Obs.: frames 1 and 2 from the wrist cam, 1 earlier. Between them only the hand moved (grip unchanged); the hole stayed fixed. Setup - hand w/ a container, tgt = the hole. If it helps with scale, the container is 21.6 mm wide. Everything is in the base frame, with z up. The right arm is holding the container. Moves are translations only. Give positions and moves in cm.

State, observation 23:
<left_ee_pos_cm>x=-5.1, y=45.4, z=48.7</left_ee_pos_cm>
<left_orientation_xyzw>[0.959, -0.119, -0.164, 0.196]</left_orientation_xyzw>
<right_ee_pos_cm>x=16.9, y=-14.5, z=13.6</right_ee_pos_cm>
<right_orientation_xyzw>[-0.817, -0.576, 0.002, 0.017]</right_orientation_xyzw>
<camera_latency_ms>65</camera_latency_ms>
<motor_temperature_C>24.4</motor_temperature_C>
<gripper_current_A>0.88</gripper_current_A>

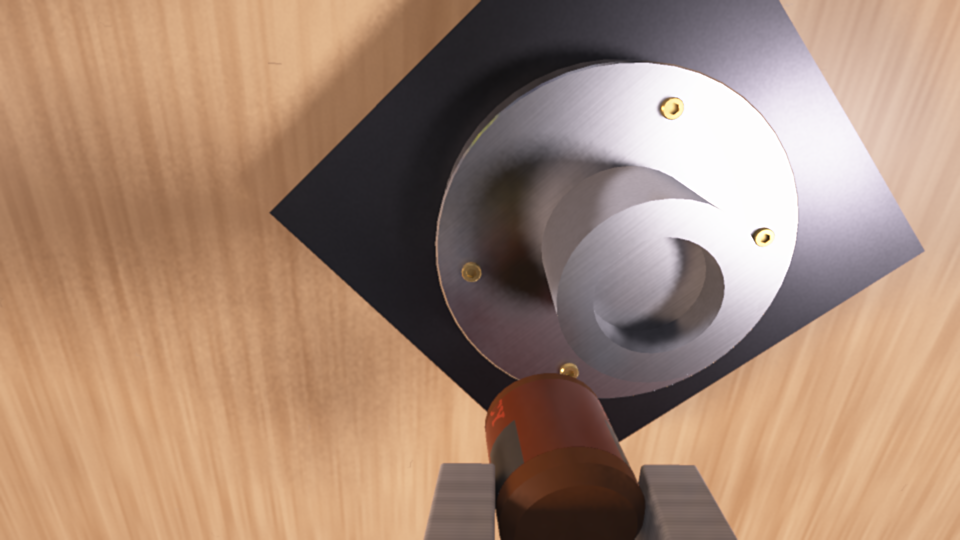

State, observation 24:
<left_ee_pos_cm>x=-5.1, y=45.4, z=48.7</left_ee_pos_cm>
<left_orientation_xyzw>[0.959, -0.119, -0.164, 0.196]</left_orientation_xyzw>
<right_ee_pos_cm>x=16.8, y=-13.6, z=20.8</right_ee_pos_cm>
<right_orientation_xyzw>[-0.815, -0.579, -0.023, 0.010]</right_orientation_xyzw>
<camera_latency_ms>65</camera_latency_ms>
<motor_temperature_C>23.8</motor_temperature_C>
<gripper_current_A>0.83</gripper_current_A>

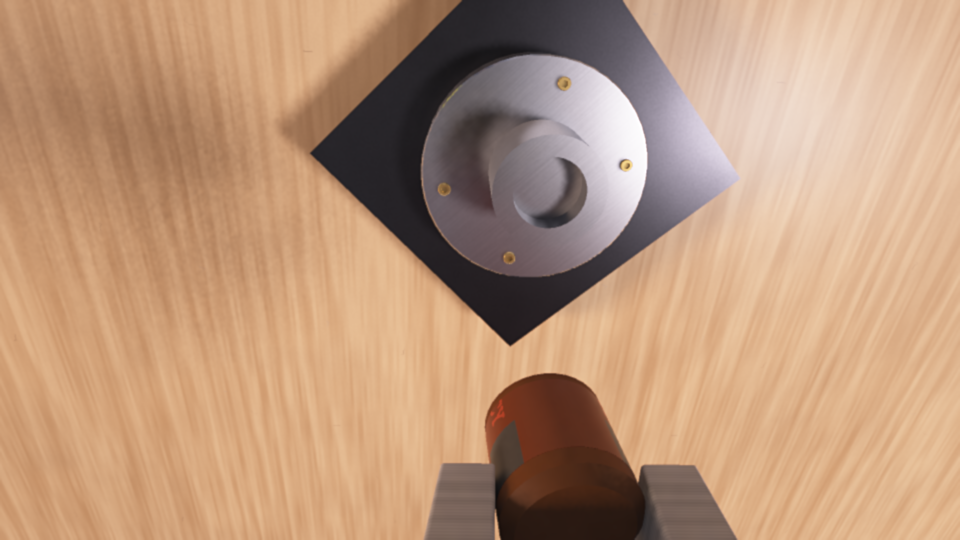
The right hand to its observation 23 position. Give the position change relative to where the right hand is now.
x=0.1, y=-0.9, z=-7.2
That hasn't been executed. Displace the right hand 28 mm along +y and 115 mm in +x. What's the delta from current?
x=11.5, y=2.8, z=0.0
